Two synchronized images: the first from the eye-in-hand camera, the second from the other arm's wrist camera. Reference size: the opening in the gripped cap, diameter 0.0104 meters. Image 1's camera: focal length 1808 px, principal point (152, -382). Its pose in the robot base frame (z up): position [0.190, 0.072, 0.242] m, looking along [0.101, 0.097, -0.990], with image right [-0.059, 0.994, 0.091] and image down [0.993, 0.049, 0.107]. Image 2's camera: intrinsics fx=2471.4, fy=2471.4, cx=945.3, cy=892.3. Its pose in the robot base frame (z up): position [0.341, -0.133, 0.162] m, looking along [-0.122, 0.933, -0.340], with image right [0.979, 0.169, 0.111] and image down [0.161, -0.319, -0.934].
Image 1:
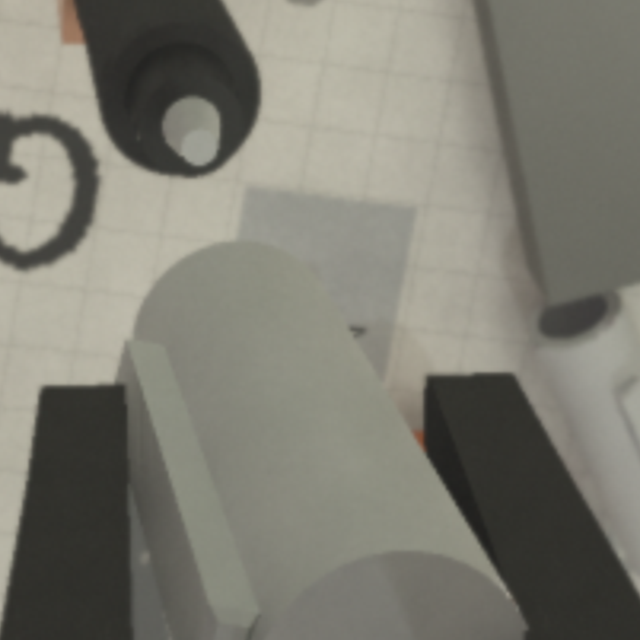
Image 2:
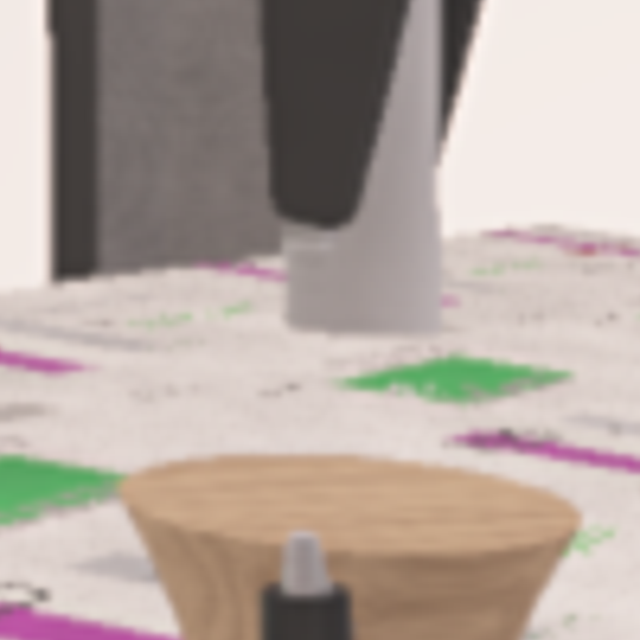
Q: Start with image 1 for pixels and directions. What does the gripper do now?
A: Tilt the gripped cap's rear end 3 degrees to the left, pivoting on its leading end. Shift the gripped cap 2.3 mm to the right and 6.5 mm toward the viewer. Then slide it straight on.
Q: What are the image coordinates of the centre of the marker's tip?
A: (199, 147)
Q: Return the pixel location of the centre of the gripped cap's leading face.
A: (233, 342)
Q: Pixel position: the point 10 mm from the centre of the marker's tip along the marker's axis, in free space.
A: (216, 191)
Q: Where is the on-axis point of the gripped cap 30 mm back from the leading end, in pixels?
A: (346, 594)
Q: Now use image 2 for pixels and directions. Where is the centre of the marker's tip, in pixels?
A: (302, 535)
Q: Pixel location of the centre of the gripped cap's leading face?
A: (363, 331)
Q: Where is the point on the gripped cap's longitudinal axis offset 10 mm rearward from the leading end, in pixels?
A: (361, 221)
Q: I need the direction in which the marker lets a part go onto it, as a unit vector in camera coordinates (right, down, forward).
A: [-0.04, 0.94, 0.33]
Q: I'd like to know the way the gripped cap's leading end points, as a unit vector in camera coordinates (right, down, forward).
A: [-0.05, 0.96, 0.28]
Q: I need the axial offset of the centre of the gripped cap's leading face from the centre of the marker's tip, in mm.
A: 19.9 mm
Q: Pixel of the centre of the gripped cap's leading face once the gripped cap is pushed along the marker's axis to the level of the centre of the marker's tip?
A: (371, 539)
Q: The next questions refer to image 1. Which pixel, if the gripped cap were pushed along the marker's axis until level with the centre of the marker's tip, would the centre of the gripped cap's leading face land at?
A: (198, 233)
